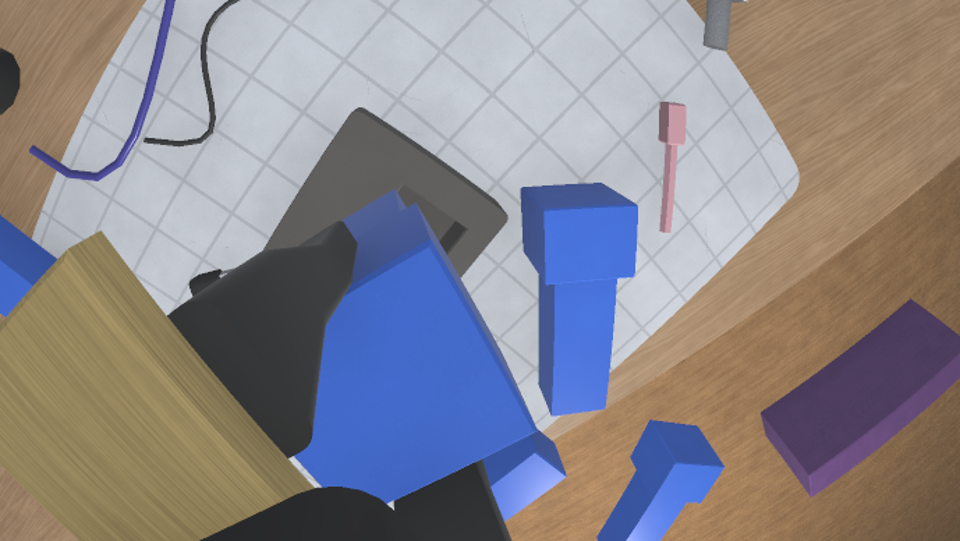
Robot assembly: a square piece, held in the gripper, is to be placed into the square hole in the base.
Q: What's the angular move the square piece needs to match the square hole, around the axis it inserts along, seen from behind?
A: 24.3 degrees counterclockwise

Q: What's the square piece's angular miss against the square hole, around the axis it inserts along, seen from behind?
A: 24.3 degrees clockwise

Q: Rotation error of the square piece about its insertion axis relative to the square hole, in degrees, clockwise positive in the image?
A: +24.3

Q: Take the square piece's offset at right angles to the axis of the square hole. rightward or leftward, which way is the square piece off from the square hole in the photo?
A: leftward

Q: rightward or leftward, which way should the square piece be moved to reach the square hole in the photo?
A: rightward

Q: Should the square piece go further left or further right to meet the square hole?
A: right

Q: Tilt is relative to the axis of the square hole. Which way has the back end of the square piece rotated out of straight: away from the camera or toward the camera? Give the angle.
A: Toward the camera, 3.8°

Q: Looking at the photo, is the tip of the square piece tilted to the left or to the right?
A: To the left.

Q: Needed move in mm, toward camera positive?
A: -10 mm

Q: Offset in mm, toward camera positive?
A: 10 mm
